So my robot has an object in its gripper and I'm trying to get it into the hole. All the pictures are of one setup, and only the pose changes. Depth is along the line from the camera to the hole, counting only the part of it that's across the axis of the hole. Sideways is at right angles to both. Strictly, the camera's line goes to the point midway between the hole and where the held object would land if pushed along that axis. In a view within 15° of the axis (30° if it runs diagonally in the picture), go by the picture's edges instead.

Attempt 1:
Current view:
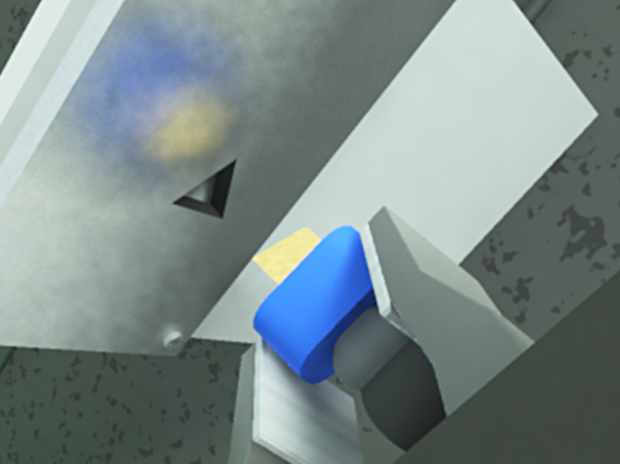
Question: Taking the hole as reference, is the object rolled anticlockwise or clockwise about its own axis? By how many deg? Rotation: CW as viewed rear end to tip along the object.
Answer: clockwise, 18.2°

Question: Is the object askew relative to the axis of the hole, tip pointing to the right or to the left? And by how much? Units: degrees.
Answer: left, 5.9°

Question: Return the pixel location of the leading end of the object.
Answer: (277, 255)

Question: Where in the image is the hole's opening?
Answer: (210, 194)

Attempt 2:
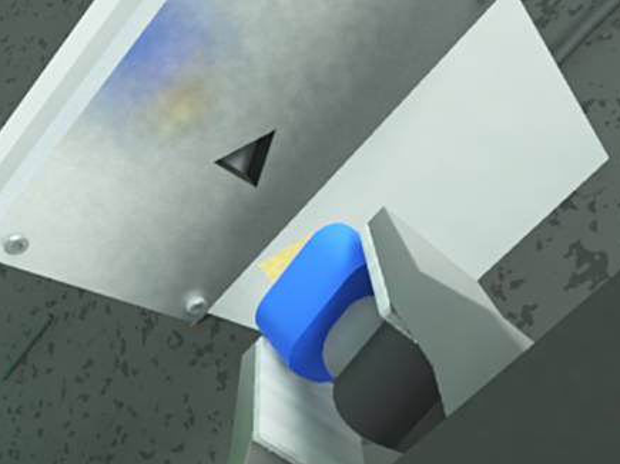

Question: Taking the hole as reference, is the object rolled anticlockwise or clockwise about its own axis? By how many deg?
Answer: clockwise, 0.2°

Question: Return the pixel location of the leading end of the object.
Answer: (291, 261)

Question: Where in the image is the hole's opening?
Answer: (248, 160)

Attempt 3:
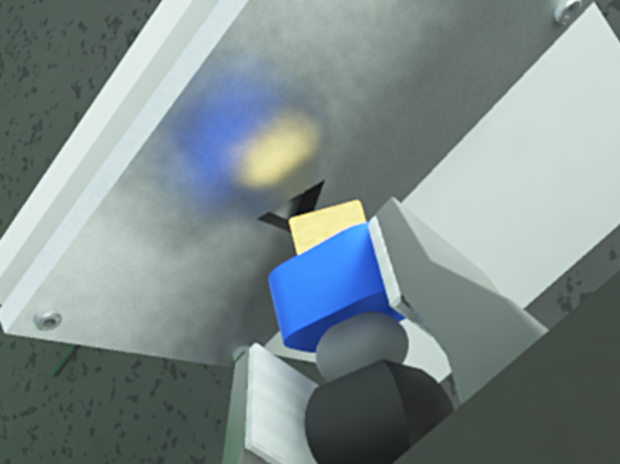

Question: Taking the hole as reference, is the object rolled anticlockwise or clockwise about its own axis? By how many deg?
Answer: clockwise, 0.9°

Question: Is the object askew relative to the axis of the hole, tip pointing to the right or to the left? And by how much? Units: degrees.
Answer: right, 18.5°

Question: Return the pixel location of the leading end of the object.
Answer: (325, 218)

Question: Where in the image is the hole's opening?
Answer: (295, 212)
